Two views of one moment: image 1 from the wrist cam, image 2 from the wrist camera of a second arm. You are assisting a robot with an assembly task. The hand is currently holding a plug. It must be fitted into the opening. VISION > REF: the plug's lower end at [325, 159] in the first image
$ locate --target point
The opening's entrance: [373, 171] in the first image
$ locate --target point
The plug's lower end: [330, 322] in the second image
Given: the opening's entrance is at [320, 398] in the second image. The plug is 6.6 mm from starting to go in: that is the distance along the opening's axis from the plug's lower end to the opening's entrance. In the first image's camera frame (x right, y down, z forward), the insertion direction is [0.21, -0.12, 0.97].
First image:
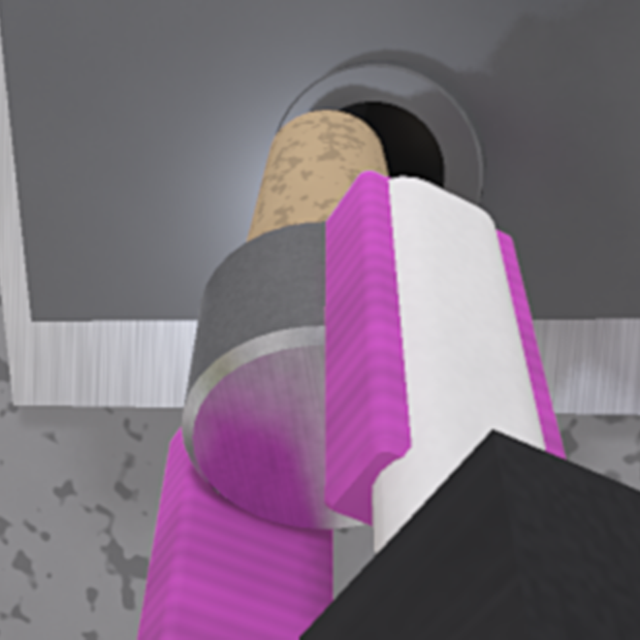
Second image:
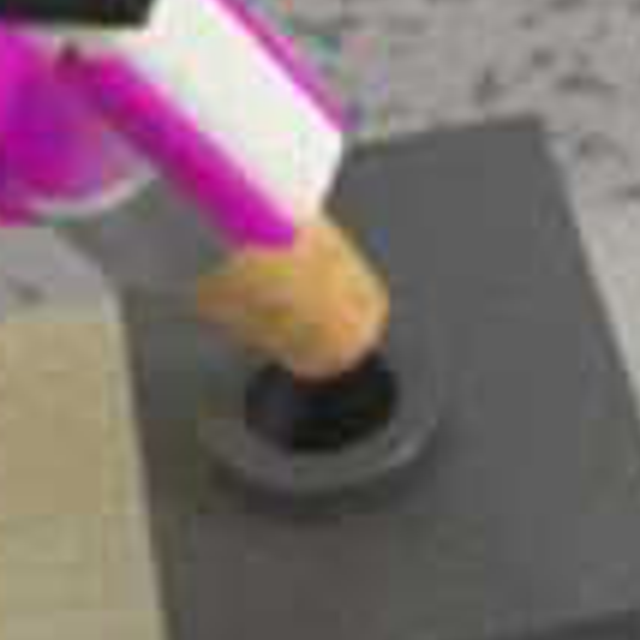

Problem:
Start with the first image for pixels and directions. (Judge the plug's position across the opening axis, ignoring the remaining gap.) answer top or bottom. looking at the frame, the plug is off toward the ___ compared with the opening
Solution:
top
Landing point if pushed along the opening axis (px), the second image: [339, 366]
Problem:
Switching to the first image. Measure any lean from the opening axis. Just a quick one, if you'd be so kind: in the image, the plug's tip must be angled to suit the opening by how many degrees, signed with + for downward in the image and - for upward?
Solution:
+23.7°
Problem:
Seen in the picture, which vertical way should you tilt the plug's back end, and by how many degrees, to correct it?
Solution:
Up, 23.7°
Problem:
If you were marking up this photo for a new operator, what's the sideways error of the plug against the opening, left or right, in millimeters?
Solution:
Left, 5 mm
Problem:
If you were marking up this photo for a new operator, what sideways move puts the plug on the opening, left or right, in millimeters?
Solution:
Right, 5 mm
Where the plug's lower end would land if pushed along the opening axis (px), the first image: [337, 151]
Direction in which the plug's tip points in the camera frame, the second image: [0.39, 0.39, 0.84]
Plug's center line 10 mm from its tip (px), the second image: [281, 275]
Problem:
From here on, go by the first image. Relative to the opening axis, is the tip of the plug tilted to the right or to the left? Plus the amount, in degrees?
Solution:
Left, 11.1 deg
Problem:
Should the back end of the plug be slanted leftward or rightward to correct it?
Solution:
It should be slanted leftward.
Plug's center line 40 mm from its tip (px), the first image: [324, 426]
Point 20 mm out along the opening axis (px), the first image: [341, 205]
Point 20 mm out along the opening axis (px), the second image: [292, 256]
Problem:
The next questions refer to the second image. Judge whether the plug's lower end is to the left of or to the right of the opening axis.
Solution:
Right
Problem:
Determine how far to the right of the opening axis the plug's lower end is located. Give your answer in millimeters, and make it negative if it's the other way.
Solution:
+3
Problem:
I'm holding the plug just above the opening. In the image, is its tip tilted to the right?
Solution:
Yes
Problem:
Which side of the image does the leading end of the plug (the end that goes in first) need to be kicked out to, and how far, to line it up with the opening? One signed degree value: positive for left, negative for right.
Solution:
24.3°
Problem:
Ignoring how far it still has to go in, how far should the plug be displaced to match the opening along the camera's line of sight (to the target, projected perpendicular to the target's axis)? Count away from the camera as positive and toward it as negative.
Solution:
-4 mm
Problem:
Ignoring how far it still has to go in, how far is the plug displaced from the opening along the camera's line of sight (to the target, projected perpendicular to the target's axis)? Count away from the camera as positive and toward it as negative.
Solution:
+4 mm
